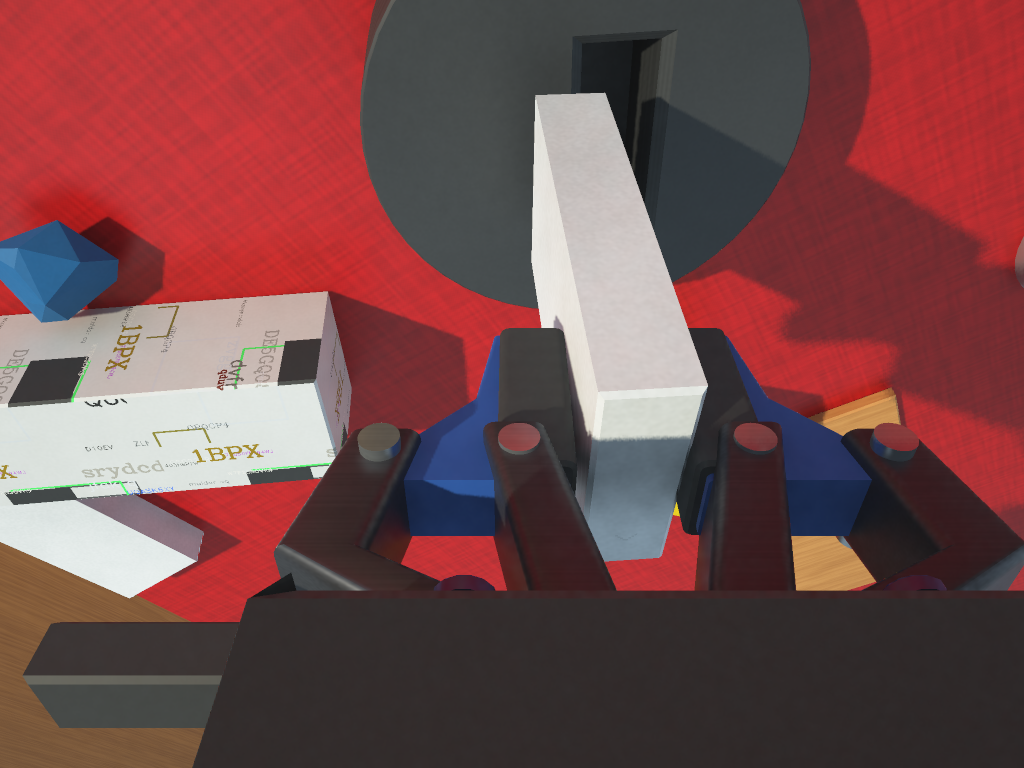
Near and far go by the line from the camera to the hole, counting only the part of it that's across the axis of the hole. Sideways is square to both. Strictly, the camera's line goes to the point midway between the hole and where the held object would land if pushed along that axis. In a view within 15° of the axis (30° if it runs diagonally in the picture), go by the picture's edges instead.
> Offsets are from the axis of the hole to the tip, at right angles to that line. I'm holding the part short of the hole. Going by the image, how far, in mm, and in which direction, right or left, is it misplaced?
11.0 mm, left
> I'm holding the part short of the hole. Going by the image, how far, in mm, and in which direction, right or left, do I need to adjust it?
11.0 mm, right
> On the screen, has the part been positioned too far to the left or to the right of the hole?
It has been positioned too far to the left.
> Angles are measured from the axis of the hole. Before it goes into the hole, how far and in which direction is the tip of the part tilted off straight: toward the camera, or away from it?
2° toward the camera
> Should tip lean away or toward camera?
away
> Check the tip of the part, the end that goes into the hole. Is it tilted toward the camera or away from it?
Toward the camera
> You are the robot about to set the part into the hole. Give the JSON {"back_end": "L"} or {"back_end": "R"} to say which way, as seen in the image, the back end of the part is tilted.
{"back_end": "L"}
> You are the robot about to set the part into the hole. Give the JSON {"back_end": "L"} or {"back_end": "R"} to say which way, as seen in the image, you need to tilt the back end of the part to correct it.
{"back_end": "R"}
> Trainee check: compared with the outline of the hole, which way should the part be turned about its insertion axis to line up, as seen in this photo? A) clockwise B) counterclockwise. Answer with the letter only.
B
